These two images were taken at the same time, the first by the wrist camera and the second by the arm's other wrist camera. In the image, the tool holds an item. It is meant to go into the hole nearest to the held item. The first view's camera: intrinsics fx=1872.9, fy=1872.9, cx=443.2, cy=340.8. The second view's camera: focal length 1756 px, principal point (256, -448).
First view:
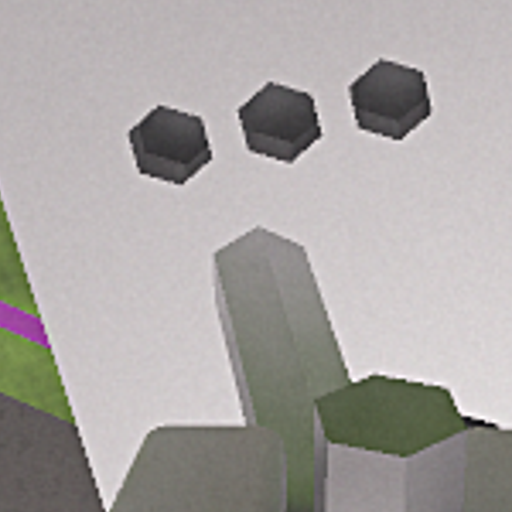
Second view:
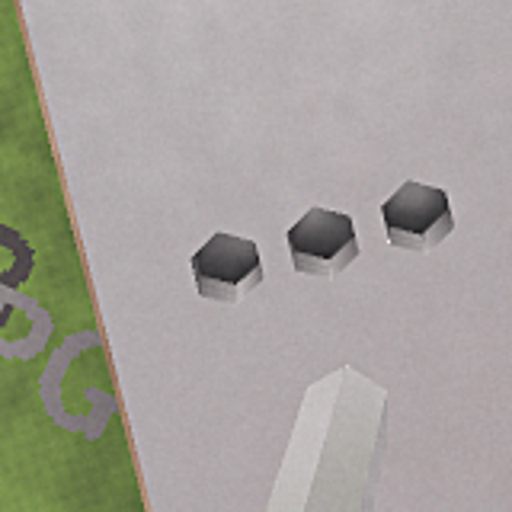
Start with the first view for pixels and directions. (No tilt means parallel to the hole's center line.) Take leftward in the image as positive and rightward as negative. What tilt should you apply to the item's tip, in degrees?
-11°
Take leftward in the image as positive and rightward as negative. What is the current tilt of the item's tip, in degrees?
11°
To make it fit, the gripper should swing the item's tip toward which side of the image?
Right
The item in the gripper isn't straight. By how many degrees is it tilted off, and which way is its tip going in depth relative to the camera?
2°, tip toward the camera
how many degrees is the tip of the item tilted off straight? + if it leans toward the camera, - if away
+2°
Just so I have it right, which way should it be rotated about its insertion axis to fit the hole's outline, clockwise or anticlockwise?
Anticlockwise
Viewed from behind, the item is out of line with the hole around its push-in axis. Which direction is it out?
Clockwise
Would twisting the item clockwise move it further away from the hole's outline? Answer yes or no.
Yes
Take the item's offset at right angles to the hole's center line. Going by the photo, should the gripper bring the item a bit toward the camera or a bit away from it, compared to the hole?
A bit away from the camera, 1 mm.
